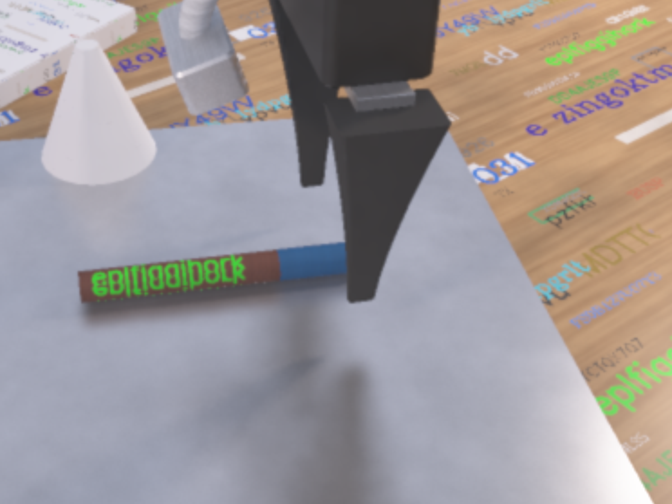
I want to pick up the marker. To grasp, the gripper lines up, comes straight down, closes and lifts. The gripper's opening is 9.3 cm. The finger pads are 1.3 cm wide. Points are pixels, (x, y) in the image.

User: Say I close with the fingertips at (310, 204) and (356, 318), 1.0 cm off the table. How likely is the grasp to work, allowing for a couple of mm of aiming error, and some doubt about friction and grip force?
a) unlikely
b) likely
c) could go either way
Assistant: c
